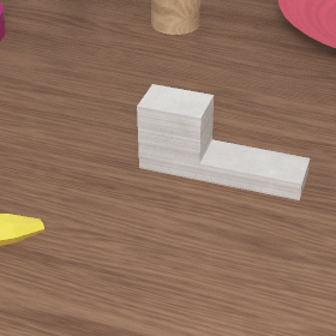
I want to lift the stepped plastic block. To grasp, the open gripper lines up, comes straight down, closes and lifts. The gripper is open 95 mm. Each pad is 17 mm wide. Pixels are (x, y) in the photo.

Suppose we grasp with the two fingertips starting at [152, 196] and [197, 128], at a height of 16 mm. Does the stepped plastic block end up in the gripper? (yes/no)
yes
